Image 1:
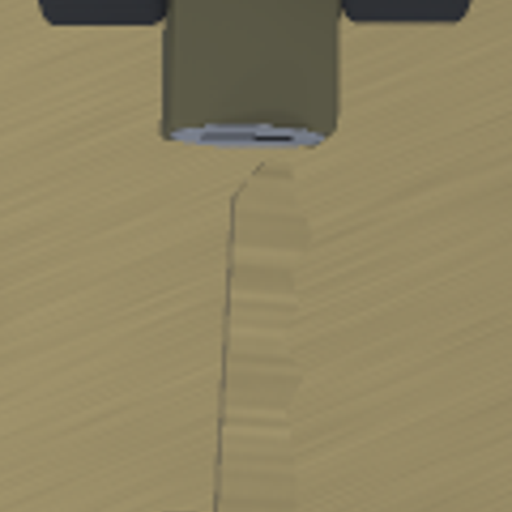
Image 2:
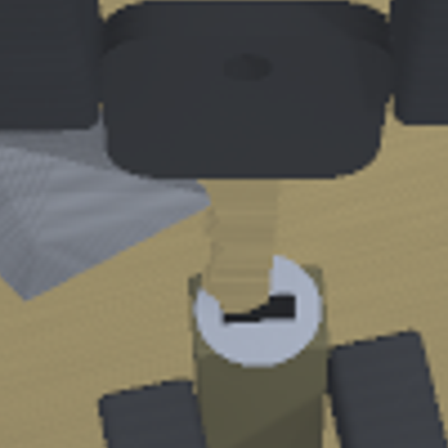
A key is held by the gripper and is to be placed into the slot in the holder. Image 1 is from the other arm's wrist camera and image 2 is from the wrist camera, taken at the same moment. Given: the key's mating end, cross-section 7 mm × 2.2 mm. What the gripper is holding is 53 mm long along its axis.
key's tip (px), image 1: (276, 163)
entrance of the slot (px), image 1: (247, 137)
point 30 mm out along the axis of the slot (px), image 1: (239, 492)
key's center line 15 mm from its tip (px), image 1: (266, 340)
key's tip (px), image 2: (233, 302)
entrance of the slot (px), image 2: (258, 308)
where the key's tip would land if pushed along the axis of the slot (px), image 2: (234, 312)
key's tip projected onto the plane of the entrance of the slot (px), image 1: (276, 137)
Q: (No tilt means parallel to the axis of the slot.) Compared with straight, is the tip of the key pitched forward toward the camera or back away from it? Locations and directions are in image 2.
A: The tip is pitched back away from the camera.
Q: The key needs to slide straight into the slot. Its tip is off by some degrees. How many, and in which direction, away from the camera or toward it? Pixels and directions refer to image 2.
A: 2 degrees, away from the camera.
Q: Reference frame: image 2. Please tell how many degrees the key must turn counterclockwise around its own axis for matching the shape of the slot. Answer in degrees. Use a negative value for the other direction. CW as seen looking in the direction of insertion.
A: 3
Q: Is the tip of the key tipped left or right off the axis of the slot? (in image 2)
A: left
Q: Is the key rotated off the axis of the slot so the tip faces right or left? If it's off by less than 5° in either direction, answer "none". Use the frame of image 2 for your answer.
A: none
